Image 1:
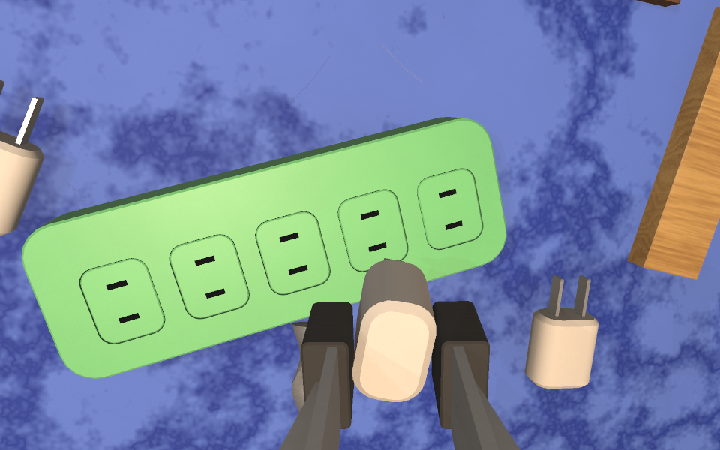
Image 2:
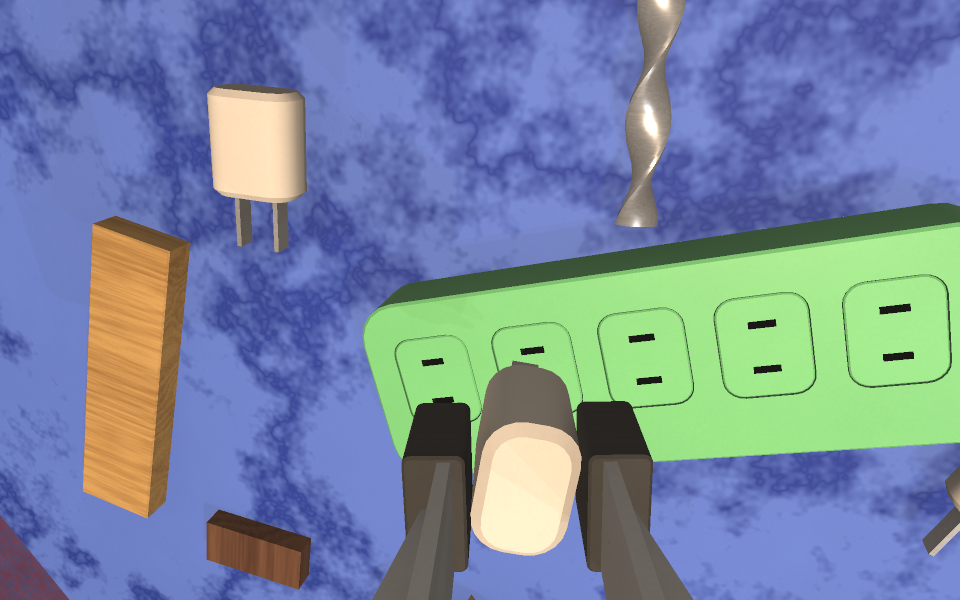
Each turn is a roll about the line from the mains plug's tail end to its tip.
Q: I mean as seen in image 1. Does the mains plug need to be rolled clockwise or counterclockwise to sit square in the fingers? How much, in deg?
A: Counterclockwise, 11°
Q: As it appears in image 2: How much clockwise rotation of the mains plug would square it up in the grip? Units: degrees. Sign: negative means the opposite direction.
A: -11
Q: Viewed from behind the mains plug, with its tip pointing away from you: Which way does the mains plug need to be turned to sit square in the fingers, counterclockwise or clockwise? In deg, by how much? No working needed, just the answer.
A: Counterclockwise, 11°
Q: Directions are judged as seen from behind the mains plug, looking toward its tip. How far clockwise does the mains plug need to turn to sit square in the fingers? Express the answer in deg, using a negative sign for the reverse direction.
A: -11
